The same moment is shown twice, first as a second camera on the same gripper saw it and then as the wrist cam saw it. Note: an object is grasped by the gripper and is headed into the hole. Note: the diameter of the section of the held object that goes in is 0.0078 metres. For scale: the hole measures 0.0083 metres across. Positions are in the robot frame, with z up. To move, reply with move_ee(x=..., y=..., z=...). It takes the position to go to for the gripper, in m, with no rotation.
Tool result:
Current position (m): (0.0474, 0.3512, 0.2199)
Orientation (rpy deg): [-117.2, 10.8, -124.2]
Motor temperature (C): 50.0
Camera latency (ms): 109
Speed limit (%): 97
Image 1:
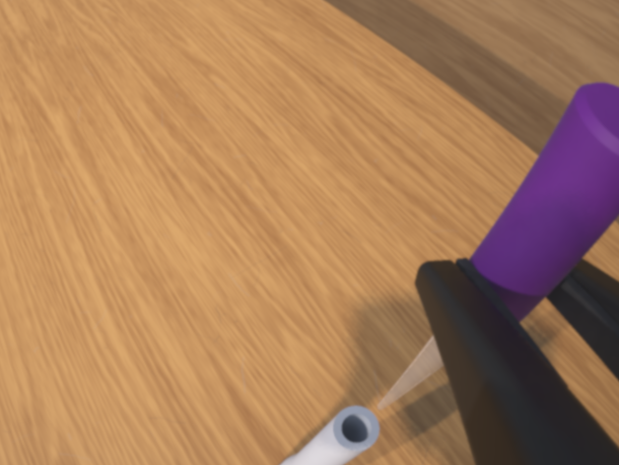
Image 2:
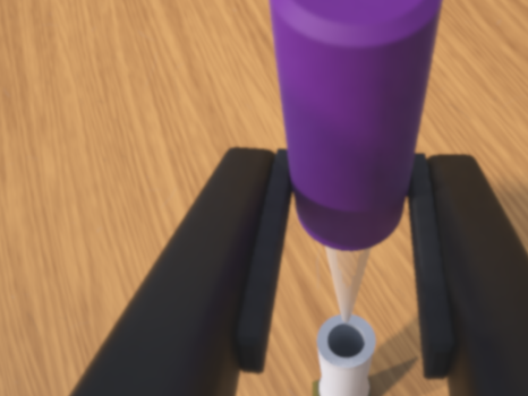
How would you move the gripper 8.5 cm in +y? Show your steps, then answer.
Now at (0.0474, 0.3512, 0.2199)
Move by (0.0000, 0.0850, 0.0000)
x: 0.0474 + 0.0000 = 0.0474
y: 0.3512 + 0.0850 = 0.4362
z: 0.2199 + 0.0000 = 0.2199
So: move_ee(x=0.0474, y=0.4362, z=0.2199)
